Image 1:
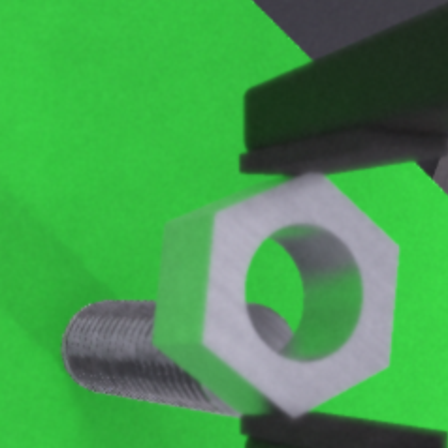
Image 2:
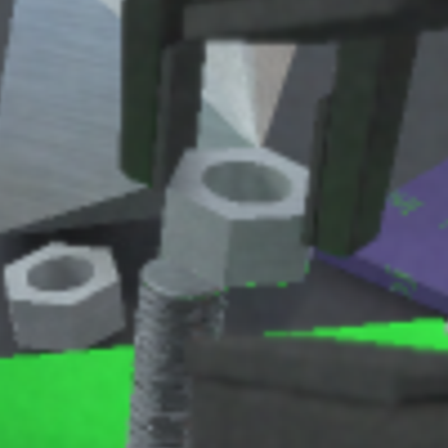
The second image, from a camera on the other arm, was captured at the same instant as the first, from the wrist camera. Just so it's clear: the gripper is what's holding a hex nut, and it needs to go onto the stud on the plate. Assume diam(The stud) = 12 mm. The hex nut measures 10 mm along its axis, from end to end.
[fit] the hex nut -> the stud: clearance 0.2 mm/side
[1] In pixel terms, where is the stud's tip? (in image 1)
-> x=250, y=360
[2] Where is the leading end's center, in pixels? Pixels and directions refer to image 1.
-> x=248, y=296
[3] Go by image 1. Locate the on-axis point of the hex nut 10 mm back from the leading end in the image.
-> x=304, y=292
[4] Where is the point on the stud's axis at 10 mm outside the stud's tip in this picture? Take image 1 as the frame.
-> x=302, y=365
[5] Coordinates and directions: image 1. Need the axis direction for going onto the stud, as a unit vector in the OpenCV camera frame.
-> [-0.48, -0.02, 0.88]
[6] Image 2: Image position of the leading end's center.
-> x=238, y=250
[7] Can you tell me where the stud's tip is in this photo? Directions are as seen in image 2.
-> x=184, y=273
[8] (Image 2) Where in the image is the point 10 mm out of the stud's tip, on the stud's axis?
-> x=190, y=207
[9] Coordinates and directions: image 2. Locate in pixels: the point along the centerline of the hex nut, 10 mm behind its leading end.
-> x=247, y=183
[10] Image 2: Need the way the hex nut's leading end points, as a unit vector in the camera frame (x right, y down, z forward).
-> [-0.11, 0.87, 0.48]
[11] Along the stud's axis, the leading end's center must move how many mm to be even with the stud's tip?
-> 5 mm
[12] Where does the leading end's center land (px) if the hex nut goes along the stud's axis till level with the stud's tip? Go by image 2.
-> x=235, y=281
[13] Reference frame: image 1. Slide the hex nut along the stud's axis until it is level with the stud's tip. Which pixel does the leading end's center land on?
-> x=225, y=296
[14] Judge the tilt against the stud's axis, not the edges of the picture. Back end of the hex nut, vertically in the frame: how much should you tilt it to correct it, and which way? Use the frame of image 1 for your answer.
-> 2.2°, down
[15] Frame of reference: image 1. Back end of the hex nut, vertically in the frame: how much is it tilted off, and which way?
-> 2.2°, up
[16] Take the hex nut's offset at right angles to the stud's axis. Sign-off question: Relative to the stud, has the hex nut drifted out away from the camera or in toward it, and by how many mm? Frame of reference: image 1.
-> In toward the camera, 3 mm
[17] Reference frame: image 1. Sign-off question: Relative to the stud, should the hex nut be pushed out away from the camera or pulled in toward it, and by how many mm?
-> Out away from the camera, 3 mm
